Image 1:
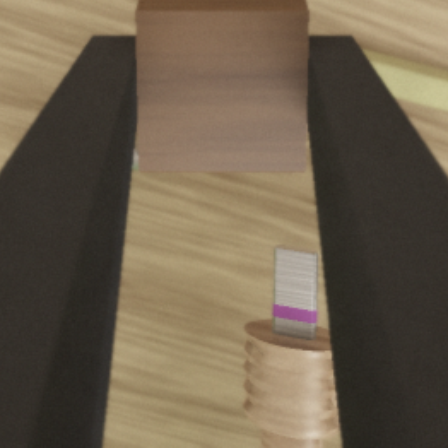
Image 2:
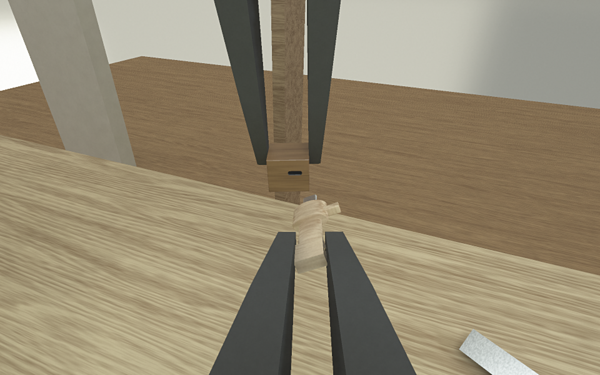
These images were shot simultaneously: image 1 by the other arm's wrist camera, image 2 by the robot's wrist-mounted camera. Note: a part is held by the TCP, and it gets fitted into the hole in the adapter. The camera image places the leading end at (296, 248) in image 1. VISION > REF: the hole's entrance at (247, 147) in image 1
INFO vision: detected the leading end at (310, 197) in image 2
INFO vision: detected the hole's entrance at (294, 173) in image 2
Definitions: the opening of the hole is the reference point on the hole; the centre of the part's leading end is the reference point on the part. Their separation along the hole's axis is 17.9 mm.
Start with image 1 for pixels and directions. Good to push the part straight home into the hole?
No. Tilt the part's tail end 9° to the far side, pivoting on its leading end. Roll it 19° clockwise, as seen from its tail end. Shift the part 7.1 mm left and 4.2 mm to the near side. Then slide it straight in.
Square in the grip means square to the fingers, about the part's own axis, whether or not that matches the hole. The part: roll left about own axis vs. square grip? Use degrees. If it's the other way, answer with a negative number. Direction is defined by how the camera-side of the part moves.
+19
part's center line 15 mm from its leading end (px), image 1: (293, 348)
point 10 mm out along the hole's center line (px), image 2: (294, 182)
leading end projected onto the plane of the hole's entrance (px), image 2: (309, 179)
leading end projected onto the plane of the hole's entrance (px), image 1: (298, 135)
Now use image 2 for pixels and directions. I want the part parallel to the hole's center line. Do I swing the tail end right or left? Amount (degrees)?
1° right
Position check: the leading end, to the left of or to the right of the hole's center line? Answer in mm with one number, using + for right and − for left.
+7.4
